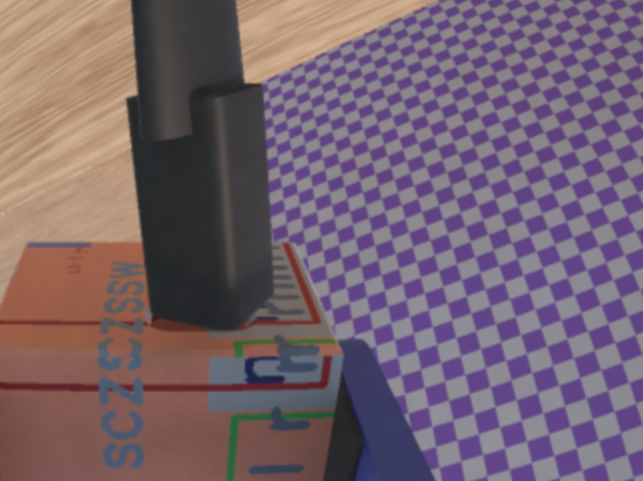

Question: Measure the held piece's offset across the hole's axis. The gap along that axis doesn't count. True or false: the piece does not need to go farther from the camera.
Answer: False

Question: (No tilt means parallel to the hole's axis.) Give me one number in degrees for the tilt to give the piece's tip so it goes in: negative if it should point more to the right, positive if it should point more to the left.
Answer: +6.0°

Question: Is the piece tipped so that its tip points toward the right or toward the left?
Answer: Its tip points toward the right.

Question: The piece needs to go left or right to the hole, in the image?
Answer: Left

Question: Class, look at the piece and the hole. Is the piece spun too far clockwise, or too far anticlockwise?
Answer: clockwise

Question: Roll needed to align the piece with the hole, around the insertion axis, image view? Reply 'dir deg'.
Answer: ccw 33.0

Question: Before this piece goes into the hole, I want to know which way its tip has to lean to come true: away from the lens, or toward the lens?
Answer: Away from the lens

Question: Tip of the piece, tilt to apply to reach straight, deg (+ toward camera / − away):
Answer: -3.7°
